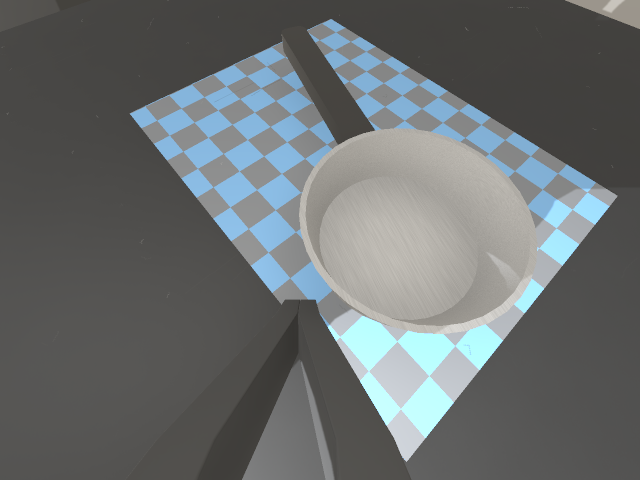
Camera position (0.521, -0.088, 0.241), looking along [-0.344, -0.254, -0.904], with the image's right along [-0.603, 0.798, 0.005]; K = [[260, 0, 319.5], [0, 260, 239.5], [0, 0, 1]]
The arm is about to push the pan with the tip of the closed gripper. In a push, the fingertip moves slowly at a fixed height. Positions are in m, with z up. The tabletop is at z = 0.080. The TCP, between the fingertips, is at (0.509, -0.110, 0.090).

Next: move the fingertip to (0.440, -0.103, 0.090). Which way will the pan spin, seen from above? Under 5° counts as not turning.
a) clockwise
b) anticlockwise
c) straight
c

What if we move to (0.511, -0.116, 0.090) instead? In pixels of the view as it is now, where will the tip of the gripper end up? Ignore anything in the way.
(289, 314)

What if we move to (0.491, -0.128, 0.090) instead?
(296, 274)
